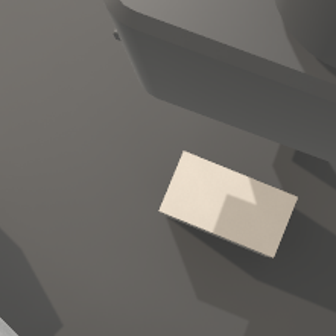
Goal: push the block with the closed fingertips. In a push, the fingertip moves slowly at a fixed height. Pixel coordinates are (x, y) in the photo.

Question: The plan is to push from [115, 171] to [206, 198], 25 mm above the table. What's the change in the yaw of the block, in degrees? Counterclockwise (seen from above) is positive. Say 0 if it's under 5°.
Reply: 0
